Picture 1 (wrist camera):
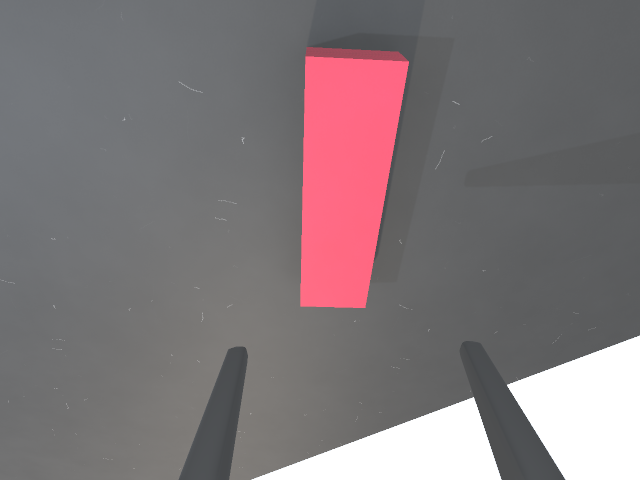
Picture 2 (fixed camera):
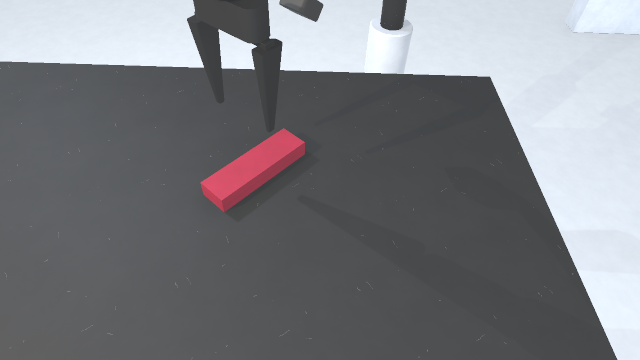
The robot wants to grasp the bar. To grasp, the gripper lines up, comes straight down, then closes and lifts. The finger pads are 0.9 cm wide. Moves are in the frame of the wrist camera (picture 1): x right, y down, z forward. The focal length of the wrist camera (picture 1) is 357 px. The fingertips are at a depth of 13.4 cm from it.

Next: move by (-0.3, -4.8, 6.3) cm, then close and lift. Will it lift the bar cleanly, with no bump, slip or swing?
No

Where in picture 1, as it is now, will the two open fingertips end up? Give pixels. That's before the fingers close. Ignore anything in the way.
(265, 230) and (411, 226)
